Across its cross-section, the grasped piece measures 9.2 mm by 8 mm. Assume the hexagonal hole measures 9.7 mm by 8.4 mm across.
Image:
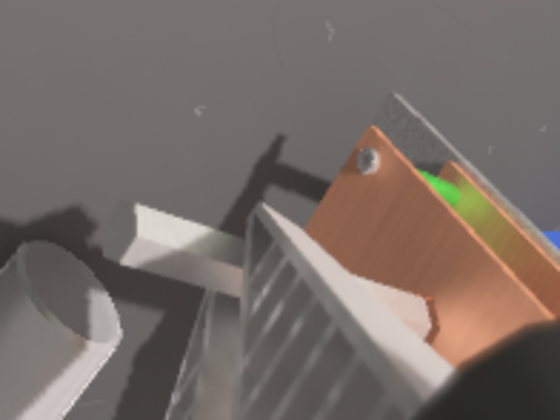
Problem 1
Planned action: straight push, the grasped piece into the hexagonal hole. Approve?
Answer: Yes. It's lined up and straight, so push it straight in.
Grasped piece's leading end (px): (411, 319)
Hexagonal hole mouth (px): (418, 321)
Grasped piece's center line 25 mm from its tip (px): (320, 291)
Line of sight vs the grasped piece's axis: 38°
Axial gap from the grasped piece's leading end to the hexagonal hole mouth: 1.9 mm
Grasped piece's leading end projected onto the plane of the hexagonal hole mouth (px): (417, 321)
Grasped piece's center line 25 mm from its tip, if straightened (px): (320, 291)
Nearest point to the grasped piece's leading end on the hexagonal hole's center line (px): (411, 320)
